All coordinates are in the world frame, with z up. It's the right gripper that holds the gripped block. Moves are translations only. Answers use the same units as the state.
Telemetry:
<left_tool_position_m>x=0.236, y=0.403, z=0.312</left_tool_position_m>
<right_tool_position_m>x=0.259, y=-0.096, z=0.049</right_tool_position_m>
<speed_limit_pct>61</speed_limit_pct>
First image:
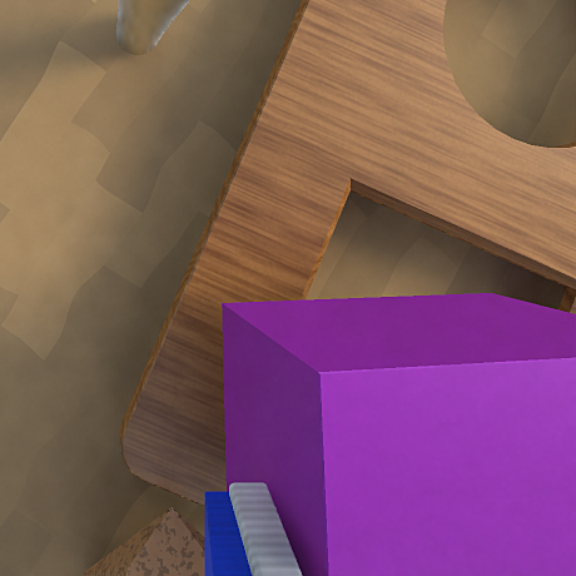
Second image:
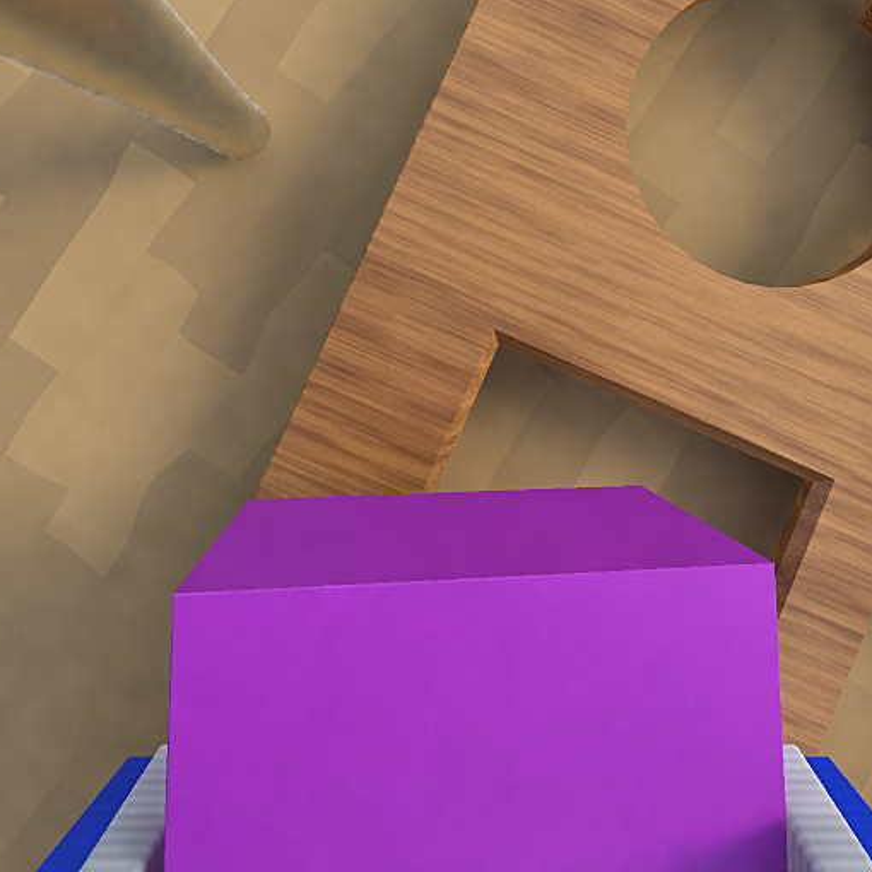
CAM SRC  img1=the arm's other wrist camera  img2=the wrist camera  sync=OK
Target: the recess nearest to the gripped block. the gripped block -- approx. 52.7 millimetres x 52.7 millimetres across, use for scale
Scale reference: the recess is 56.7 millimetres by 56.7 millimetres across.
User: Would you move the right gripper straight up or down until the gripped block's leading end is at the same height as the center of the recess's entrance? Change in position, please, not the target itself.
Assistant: x=0.000, y=0.000, z=-0.019
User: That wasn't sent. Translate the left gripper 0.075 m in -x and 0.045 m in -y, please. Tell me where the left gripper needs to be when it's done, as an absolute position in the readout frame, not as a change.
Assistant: x=0.161, y=0.358, z=0.312
